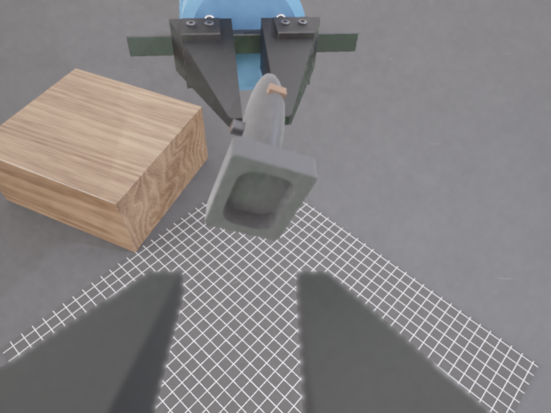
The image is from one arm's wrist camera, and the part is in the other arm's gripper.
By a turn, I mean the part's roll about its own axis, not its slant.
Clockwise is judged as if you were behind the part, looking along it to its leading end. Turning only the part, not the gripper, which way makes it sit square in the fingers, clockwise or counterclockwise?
clockwise
